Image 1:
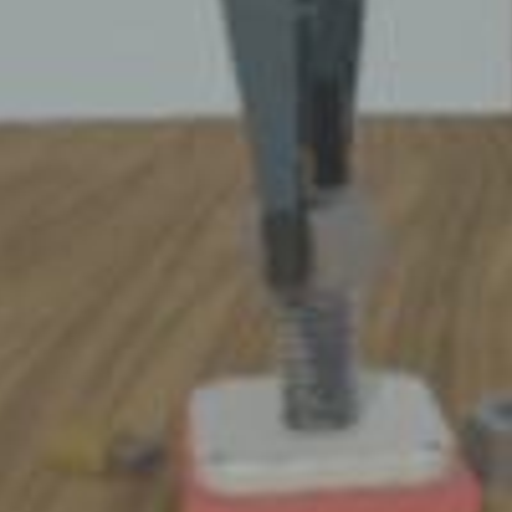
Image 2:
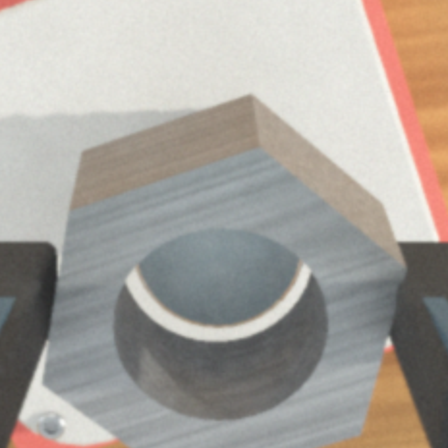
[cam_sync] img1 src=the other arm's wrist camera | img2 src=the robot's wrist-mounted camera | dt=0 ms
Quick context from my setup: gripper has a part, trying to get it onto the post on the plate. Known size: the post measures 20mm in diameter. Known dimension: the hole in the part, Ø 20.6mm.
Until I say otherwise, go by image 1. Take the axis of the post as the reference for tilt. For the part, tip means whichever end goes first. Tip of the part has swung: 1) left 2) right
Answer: 2

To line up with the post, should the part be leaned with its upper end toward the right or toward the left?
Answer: Its upper end should be leaned toward the right.

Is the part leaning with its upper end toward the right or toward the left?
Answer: Its upper end is leaning toward the left.
